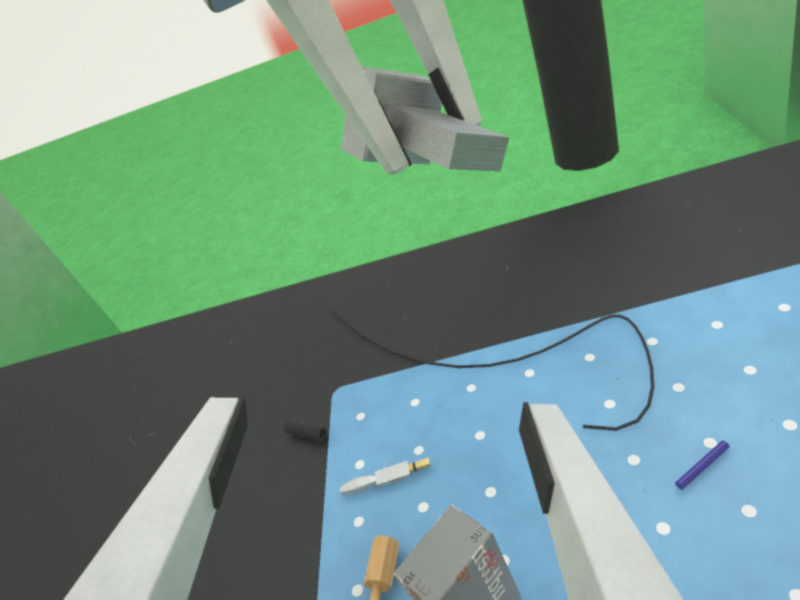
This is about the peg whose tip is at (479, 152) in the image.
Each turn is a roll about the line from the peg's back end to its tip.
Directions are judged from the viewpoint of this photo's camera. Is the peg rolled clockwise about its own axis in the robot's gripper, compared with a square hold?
yes
